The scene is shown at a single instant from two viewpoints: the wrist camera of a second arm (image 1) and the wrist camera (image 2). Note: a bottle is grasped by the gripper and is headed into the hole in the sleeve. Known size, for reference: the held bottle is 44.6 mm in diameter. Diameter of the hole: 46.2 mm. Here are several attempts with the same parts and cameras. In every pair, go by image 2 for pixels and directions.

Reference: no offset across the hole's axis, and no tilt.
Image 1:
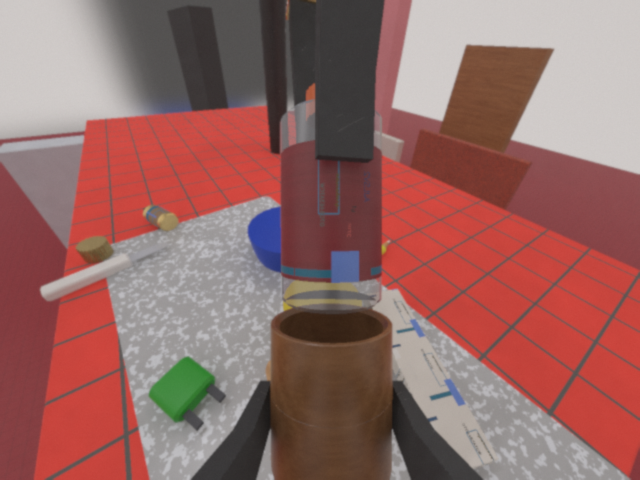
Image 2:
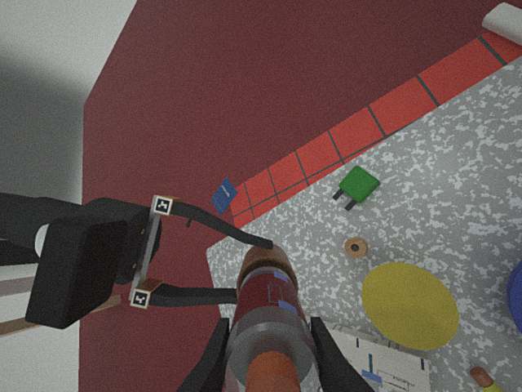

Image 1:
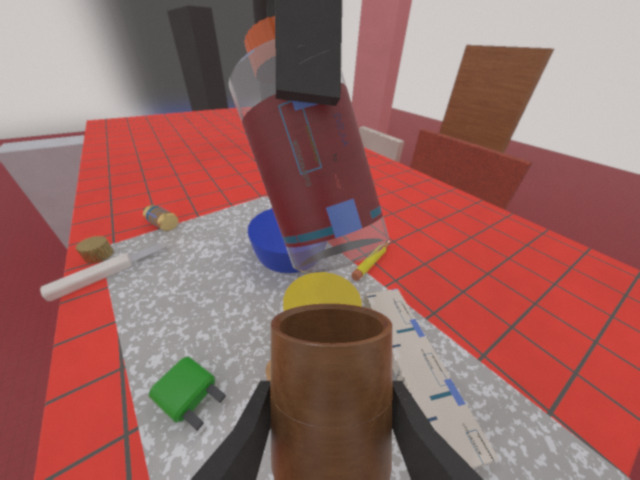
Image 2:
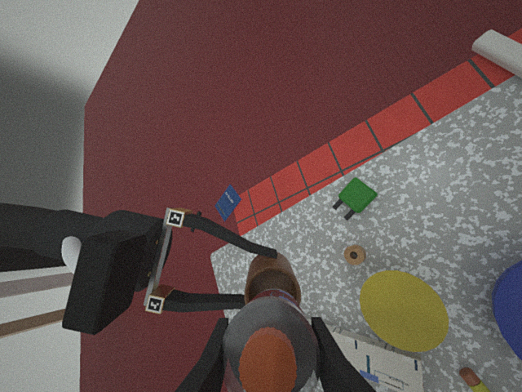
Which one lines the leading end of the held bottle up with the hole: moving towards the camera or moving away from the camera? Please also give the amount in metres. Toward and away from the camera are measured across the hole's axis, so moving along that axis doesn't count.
0.0047 m towards

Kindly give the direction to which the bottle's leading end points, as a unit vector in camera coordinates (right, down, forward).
[0.08, 0.36, 0.93]

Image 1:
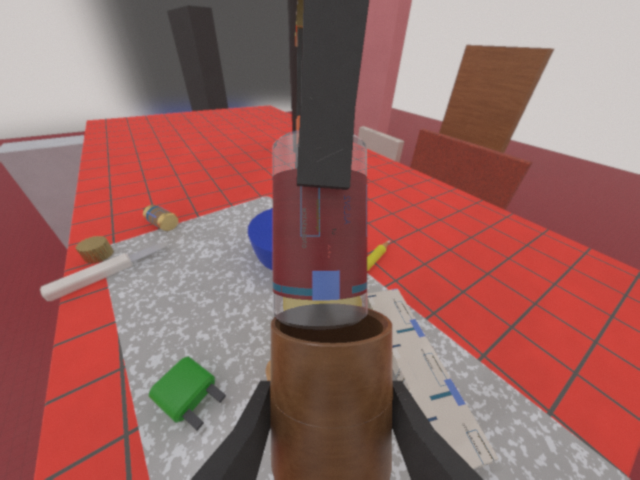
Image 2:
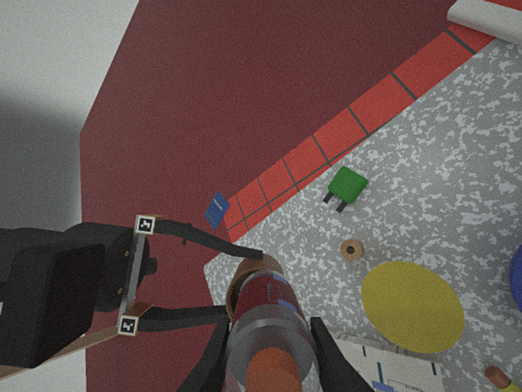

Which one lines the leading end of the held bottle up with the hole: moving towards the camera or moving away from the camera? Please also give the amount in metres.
0.0041 m away

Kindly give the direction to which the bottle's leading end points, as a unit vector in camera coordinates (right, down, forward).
[-0.01, 0.08, 1.00]

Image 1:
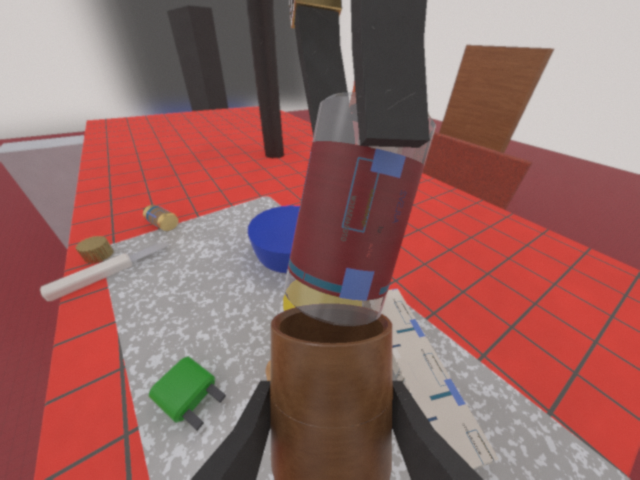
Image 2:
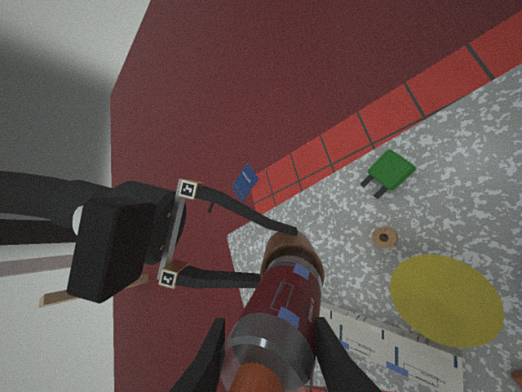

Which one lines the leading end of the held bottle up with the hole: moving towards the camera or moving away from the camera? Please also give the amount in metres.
0.0006 m towards

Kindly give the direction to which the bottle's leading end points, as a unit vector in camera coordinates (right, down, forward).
[0.32, -0.19, 0.93]

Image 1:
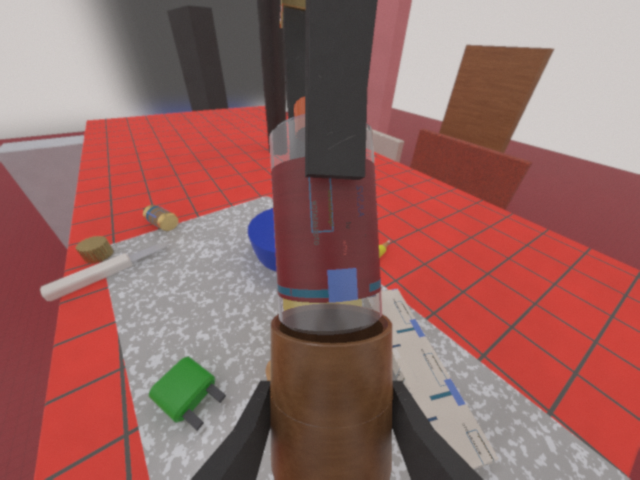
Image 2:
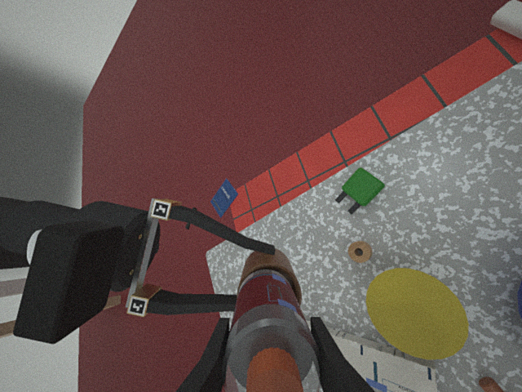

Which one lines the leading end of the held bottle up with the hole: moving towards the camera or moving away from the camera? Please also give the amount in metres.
0.0011 m away

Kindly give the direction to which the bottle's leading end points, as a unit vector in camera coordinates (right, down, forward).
[-0.03, 0.07, 1.00]
